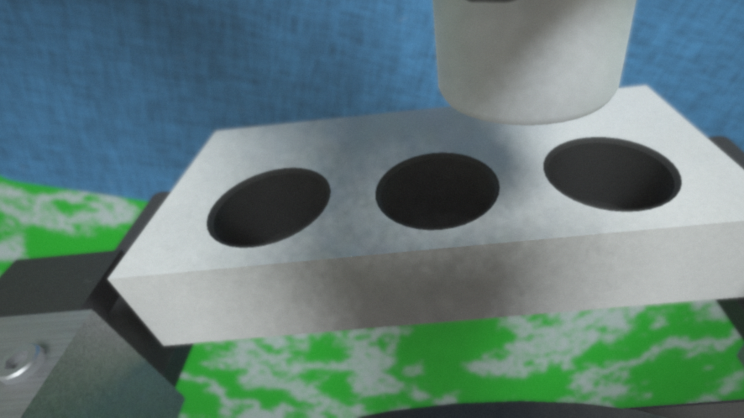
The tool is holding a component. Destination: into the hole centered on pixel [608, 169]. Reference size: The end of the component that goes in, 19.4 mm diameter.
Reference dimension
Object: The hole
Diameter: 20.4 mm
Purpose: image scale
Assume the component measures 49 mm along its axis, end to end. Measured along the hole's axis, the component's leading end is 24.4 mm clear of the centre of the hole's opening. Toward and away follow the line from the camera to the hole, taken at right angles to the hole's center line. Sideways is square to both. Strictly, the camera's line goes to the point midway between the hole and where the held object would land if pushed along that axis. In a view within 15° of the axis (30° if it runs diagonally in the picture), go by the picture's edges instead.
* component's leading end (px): (524, 86)
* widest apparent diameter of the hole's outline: 129 px
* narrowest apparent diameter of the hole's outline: 67 px
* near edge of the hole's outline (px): (607, 206)
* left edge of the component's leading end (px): (446, 81)
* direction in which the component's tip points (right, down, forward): [0.10, 0.81, 0.58]
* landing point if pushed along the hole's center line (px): (515, 239)

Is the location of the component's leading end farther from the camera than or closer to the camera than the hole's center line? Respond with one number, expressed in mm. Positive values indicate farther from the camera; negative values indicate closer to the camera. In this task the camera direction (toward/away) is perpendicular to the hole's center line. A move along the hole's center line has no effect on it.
-21

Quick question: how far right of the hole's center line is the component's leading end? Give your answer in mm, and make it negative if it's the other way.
-12

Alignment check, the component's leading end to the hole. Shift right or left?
right
